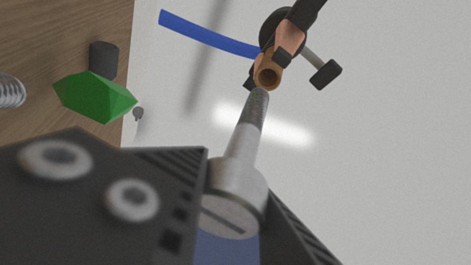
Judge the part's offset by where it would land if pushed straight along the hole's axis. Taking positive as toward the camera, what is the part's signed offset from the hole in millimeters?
-4.3 mm
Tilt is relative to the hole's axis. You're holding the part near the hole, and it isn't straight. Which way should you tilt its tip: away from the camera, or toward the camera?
toward
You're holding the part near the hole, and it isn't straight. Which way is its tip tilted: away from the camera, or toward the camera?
away
